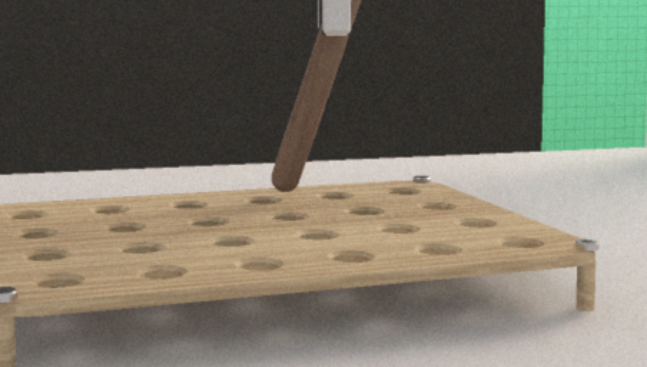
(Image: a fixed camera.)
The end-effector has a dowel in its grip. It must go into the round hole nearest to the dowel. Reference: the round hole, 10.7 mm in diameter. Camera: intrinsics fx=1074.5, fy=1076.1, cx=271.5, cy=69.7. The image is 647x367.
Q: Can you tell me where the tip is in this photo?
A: (280, 191)
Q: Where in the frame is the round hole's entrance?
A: (263, 199)
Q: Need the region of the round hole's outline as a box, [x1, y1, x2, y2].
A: [247, 196, 279, 203]
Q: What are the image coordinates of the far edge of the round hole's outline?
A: (263, 196)
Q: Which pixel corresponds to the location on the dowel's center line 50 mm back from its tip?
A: (328, 48)
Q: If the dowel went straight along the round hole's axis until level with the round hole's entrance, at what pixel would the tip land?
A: (280, 198)
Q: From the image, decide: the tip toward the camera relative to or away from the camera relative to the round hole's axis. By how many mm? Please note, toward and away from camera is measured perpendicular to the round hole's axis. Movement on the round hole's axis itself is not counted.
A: Hard to tell from this view: somewhere between 2.0 mm toward and 8.0 mm away. A closer look or another angle would help.
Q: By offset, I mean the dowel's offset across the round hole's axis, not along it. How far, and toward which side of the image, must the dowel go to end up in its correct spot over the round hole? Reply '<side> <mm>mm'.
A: left 5.9mm
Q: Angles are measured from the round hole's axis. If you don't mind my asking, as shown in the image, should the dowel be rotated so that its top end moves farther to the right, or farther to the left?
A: Its top end should move 18° farther to the left.
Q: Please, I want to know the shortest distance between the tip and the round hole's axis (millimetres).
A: 6.4 mm
